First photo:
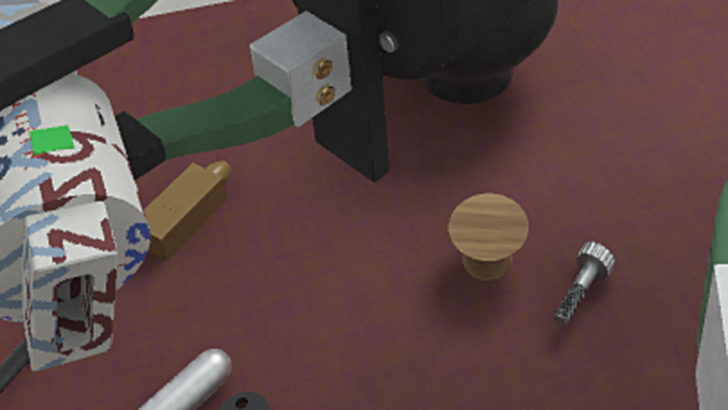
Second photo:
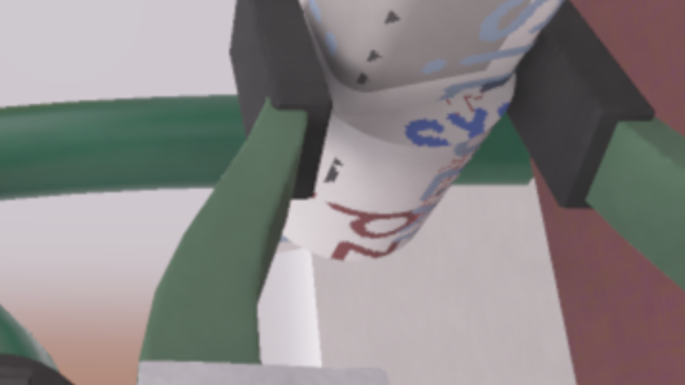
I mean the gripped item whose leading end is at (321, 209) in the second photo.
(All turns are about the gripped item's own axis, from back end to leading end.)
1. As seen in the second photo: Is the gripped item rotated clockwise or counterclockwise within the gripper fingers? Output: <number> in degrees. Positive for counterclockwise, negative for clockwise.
14
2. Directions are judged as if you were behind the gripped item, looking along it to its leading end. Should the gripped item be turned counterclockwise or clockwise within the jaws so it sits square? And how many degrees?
clockwise, 14°
